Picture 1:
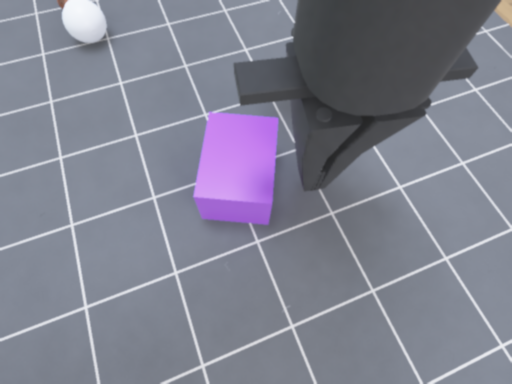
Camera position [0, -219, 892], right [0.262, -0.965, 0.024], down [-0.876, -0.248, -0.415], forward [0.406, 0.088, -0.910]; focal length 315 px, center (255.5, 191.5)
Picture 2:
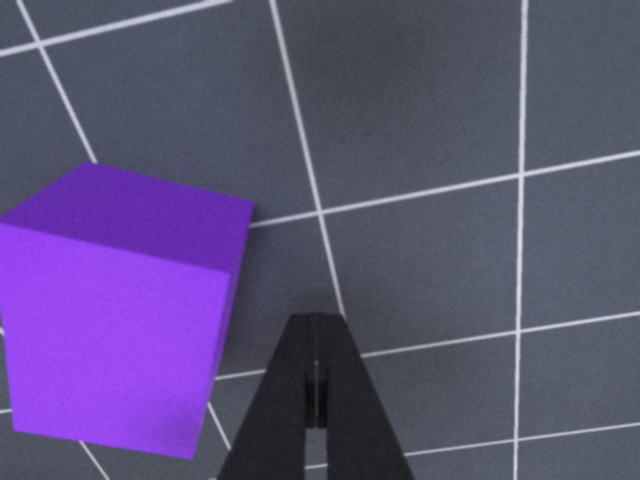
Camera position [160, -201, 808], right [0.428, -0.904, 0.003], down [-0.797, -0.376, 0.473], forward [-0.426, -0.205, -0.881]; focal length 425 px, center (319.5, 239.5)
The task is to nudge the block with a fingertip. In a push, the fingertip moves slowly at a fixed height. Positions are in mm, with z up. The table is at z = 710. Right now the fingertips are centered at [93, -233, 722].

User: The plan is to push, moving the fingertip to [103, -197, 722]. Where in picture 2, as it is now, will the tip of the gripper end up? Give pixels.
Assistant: [195, 250]

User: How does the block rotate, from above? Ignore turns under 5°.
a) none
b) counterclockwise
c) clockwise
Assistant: b

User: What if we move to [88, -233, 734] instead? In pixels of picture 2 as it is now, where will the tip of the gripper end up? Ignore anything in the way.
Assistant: [308, 381]

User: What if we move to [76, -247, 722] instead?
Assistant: [337, 393]
